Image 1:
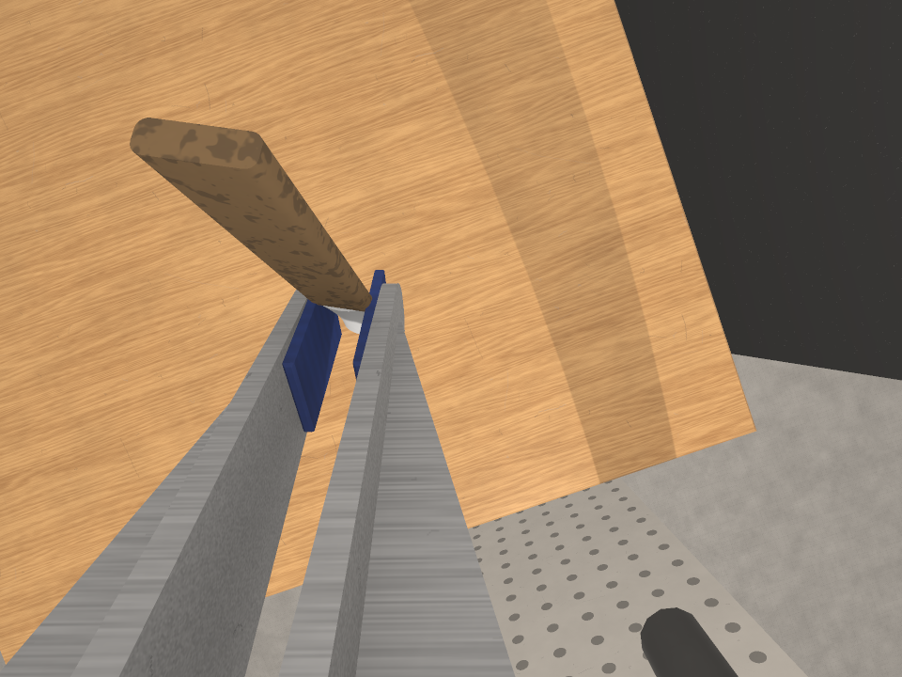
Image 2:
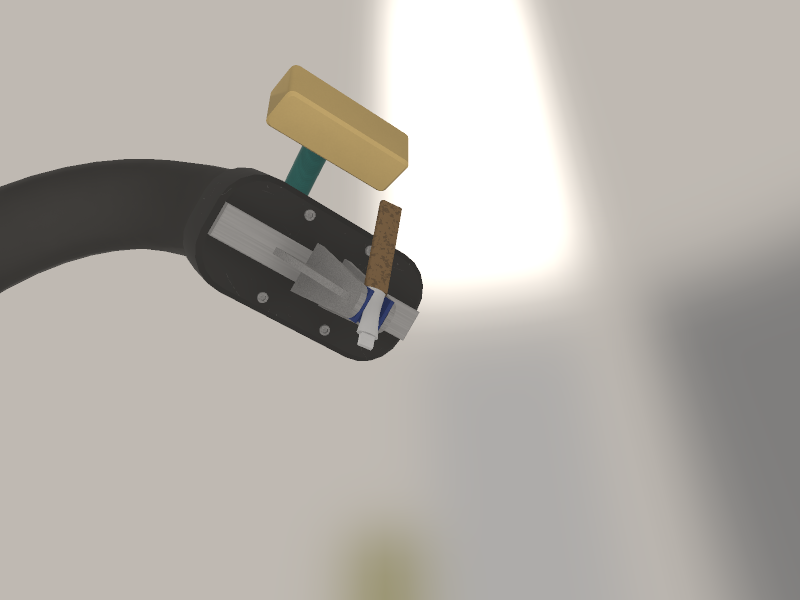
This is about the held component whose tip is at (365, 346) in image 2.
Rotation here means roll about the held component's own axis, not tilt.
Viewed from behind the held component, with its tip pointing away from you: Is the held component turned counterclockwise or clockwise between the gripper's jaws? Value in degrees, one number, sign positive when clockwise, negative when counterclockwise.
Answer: 10
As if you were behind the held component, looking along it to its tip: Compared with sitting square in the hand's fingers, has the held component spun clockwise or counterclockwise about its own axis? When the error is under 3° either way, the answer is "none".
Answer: clockwise
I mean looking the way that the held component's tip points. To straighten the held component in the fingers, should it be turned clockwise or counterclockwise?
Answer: counterclockwise
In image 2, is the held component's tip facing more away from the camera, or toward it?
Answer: toward
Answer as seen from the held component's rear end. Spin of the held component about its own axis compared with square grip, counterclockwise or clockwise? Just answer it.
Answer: clockwise
